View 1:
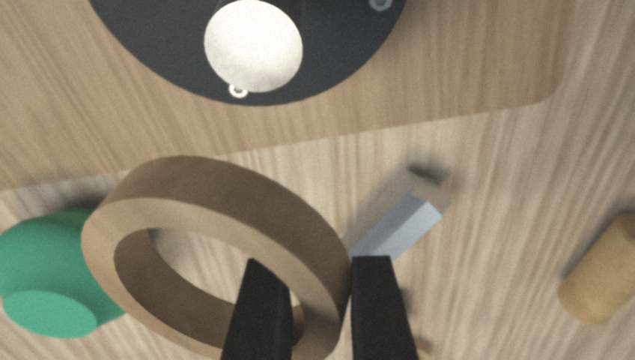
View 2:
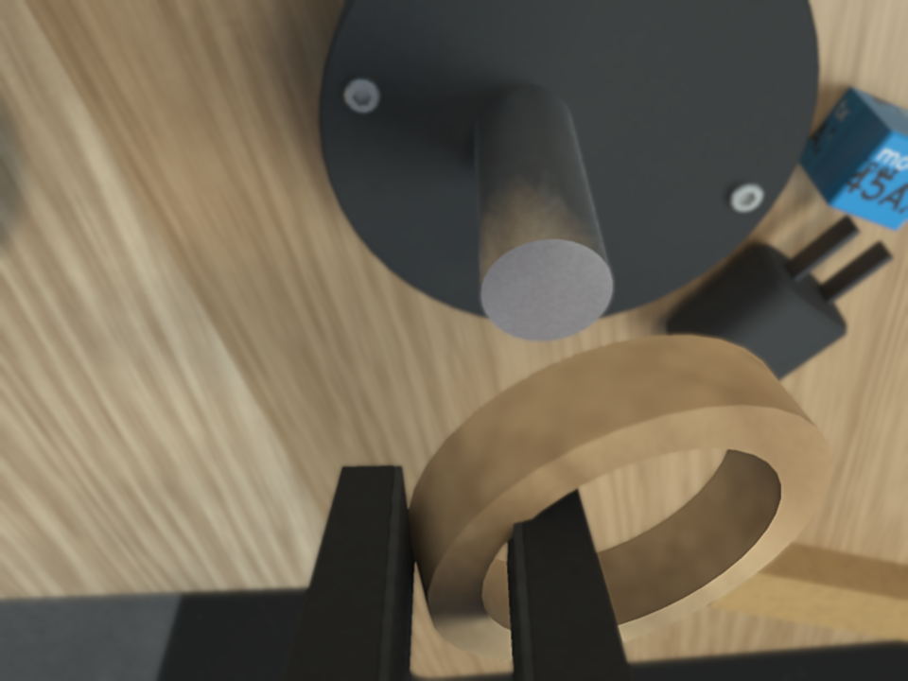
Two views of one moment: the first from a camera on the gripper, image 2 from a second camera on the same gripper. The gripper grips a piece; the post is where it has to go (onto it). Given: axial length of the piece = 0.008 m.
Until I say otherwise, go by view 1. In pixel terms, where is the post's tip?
(253, 49)

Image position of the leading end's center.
(231, 253)

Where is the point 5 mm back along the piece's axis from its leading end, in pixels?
(216, 282)

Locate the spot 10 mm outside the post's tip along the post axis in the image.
(247, 75)

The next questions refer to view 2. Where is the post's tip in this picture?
(546, 293)

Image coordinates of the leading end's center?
(596, 480)

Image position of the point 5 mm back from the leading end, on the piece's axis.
(620, 526)

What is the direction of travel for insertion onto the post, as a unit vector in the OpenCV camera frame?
[0.00, -0.68, 0.73]

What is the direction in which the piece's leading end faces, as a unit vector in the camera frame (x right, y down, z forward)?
[-0.26, -0.66, 0.71]

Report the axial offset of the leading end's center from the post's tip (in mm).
40

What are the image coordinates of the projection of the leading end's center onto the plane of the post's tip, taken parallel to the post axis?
(553, 225)

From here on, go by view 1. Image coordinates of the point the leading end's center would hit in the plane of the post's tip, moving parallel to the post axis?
(259, 100)

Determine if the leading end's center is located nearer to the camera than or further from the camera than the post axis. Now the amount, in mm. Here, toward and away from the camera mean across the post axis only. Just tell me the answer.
11 mm further

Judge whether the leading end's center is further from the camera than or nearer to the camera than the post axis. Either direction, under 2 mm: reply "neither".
further

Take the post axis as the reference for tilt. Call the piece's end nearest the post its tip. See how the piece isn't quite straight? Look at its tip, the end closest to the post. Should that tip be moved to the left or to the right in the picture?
Left

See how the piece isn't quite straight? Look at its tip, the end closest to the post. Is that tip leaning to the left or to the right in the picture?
Right

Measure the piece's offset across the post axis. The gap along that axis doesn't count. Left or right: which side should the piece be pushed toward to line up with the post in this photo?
left

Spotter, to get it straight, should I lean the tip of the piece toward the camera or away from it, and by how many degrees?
Away from the camera, 4°

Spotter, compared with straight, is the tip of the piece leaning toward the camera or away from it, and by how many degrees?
Toward the camera, 4°

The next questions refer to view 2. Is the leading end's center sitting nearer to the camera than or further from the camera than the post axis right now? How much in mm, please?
11 mm nearer

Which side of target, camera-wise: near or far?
Near.
